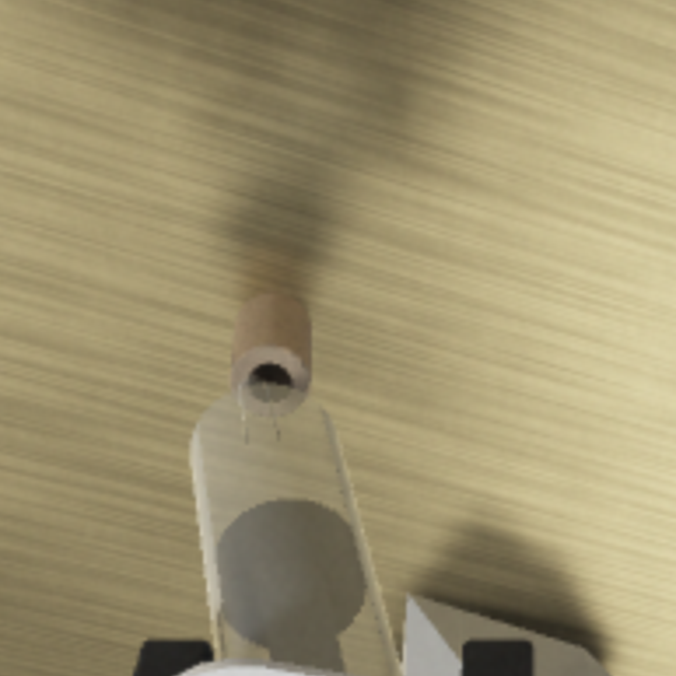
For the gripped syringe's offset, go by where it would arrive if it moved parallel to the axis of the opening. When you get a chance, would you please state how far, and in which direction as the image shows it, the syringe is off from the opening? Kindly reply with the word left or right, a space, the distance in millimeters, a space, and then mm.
left 2 mm
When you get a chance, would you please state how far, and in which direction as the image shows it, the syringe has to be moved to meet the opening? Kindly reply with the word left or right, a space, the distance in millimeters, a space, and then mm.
right 2 mm
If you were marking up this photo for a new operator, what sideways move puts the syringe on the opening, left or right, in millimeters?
Right, 2 mm
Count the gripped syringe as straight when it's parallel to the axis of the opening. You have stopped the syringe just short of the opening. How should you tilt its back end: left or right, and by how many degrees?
Left, 7°
